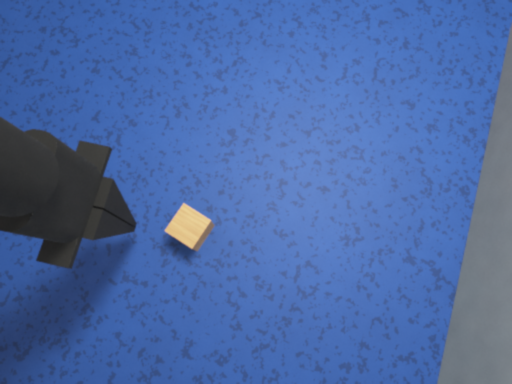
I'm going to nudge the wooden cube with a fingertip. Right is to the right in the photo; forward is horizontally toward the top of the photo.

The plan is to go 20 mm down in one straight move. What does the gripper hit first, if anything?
Nothing
